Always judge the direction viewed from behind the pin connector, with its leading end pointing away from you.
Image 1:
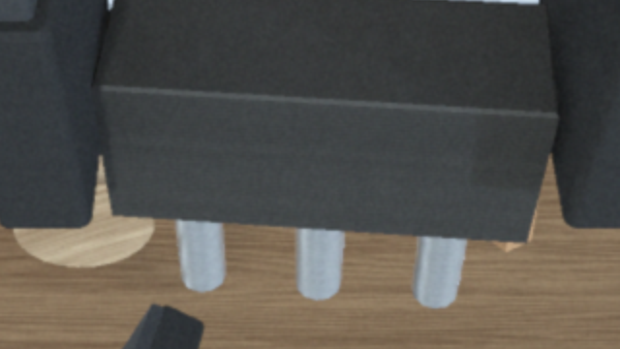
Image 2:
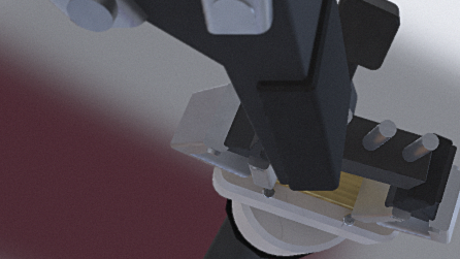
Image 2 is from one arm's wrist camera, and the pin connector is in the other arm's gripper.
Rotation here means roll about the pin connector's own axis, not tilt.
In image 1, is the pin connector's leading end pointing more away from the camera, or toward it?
Away
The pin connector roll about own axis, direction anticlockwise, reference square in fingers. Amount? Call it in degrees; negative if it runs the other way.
-5
